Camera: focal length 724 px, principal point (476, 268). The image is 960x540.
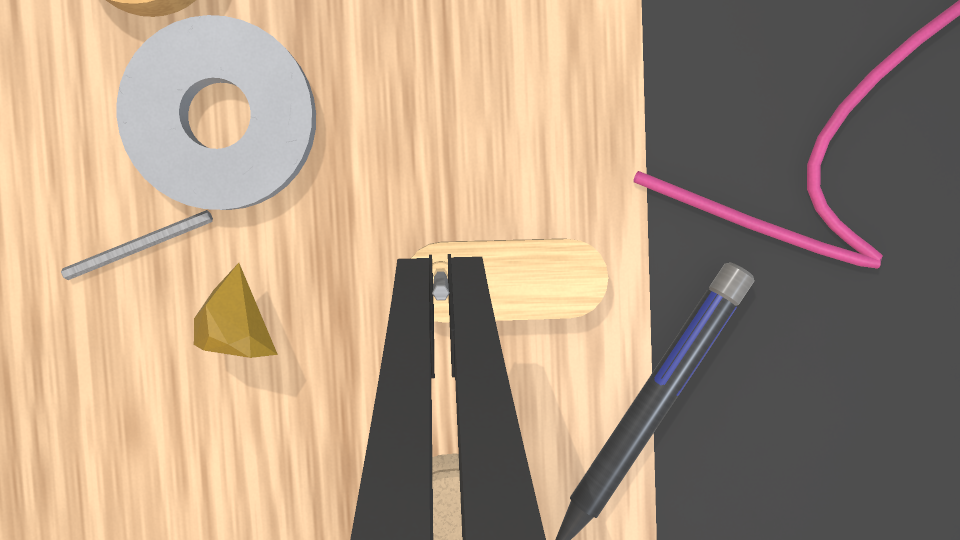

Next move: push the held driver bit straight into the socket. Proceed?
Yes. It's lined up and straight, so guide it straight in.
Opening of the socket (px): (440, 275)
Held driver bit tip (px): (440, 277)
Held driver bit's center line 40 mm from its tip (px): (440, 291)
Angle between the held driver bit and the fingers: 32°
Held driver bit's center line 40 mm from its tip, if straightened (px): (441, 292)
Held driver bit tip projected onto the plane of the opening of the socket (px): (440, 275)
